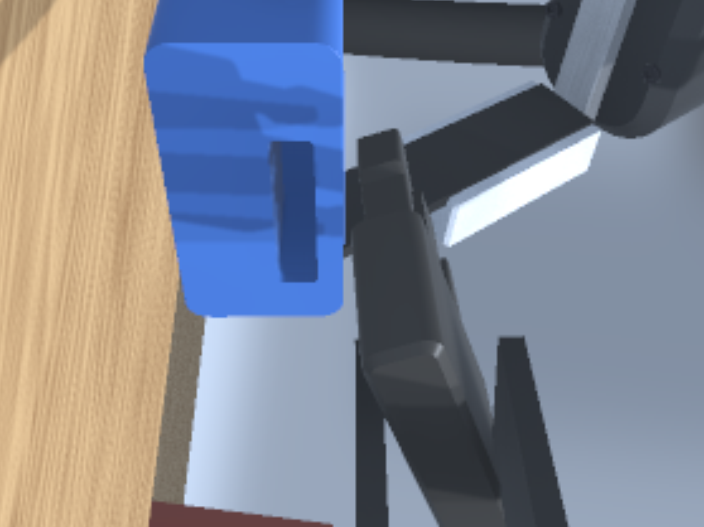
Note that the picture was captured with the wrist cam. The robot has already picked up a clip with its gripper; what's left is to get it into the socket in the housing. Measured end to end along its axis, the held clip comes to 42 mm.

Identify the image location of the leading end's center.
(406, 208)

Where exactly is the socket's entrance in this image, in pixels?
(294, 216)

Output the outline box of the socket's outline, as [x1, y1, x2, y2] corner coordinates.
[267, 140, 318, 282]

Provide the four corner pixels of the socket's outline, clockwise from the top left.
(267, 140), (313, 140), (318, 282), (278, 282)

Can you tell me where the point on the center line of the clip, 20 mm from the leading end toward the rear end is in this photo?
(421, 310)

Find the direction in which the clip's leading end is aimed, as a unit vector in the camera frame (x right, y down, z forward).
[-0.08, -0.53, 0.84]

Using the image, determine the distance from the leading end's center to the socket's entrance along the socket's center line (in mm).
6

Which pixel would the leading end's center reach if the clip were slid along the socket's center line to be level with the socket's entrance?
(404, 179)

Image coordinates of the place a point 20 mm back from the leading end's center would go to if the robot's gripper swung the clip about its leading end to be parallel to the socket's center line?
(412, 321)

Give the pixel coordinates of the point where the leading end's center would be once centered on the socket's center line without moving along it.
(292, 246)

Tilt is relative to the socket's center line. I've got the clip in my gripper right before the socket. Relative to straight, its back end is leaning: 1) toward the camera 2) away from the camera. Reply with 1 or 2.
1

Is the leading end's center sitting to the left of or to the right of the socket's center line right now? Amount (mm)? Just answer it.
18 mm right

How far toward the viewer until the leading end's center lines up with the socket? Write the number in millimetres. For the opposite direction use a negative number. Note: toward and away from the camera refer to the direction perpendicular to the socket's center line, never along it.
-9

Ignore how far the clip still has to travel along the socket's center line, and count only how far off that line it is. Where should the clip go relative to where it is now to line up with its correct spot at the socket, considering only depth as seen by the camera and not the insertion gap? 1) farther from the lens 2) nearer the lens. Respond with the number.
1

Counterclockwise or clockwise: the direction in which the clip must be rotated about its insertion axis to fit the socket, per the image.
clockwise

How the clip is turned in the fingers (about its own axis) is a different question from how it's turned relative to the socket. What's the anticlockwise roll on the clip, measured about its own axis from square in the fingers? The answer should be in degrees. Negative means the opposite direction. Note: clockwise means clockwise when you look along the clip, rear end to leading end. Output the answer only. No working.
17

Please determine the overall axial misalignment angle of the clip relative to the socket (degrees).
8
